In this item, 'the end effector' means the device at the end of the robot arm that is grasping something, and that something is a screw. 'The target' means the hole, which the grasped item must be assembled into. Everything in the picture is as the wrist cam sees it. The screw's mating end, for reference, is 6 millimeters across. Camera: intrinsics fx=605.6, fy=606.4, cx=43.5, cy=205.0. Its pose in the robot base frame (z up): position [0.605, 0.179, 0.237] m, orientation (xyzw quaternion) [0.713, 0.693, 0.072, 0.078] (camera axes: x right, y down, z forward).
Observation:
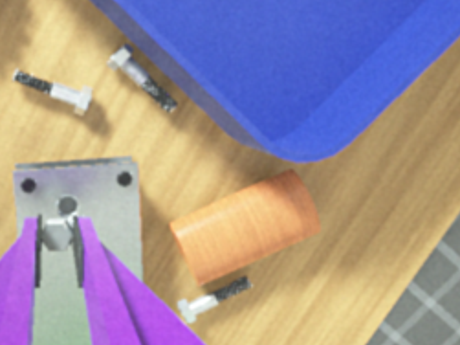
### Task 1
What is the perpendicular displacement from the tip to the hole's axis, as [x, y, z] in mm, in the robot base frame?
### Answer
[-2.8, -2.6, 0.0]
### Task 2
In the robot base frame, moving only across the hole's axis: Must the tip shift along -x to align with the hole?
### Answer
yes
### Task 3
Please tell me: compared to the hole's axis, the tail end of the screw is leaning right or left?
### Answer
left
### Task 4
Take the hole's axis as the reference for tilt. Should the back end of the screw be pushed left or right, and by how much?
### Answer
Right, 15°
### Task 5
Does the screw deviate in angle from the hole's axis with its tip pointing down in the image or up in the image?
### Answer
down
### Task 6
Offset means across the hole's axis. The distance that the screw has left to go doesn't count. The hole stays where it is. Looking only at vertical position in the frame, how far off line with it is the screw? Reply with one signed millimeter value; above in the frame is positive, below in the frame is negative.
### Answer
-2.7 mm
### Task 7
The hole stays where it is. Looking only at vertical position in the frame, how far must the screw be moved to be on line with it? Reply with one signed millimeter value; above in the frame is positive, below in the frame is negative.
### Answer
+2.7 mm
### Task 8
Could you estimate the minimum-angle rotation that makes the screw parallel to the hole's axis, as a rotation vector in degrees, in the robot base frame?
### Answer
[-15, 4, 0]
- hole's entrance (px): (67, 206)
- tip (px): (76, 220)
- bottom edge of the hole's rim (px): (67, 216)
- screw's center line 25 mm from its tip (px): (59, 233)
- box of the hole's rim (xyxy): [57, 196, 77, 216]
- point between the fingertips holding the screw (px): (57, 231)
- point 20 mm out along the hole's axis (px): (69, 219)
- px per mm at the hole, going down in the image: 2.7
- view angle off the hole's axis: 12°
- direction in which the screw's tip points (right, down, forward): [0.26, -0.14, 0.95]
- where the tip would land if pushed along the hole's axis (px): (75, 213)
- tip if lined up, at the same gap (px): (68, 213)
